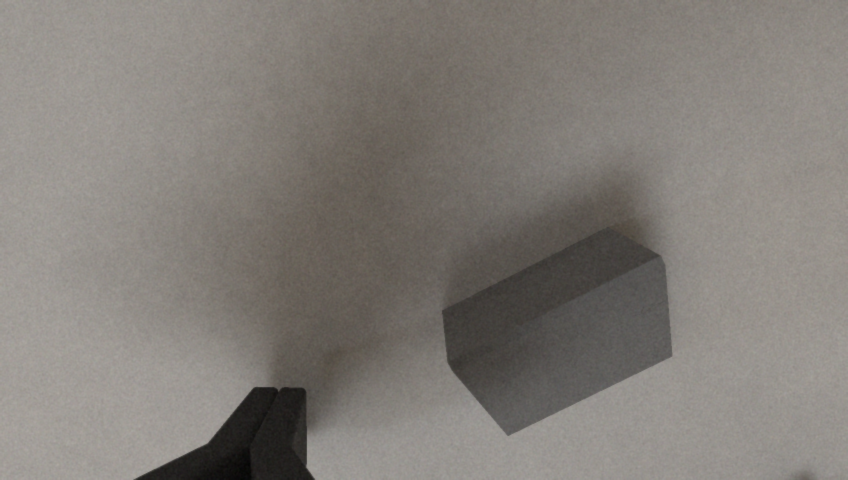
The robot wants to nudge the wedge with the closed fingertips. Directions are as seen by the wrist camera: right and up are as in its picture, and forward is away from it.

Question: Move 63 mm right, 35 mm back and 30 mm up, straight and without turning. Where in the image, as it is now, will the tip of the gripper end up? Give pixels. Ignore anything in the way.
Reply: (583, 317)

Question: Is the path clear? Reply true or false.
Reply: false

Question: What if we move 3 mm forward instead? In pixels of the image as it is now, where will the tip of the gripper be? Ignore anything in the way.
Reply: (282, 423)

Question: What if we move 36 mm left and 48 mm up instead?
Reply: (128, 225)
